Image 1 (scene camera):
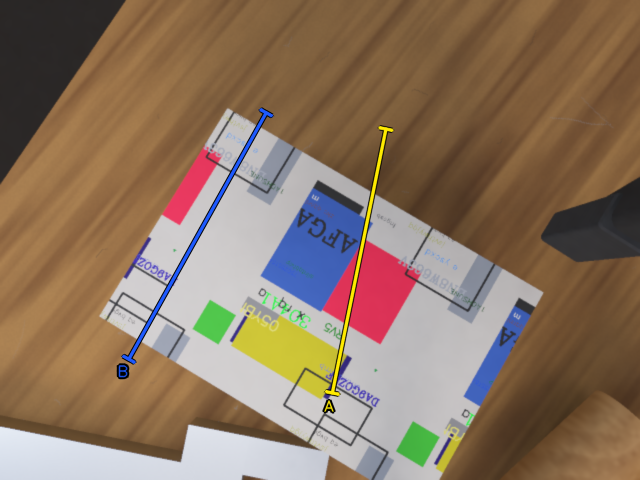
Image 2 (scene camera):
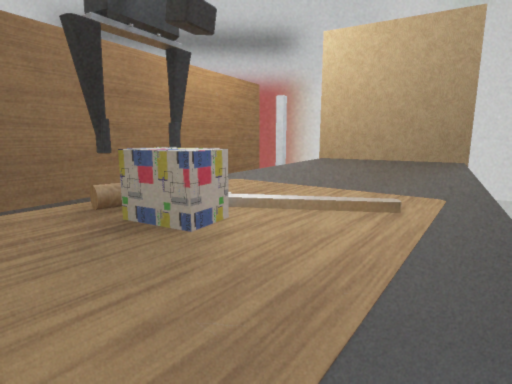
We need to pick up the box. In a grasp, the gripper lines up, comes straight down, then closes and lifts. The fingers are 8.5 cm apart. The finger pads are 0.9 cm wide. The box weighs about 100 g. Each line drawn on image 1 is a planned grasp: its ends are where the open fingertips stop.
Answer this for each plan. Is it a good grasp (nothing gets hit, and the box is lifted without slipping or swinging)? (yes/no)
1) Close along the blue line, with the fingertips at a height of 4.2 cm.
yes
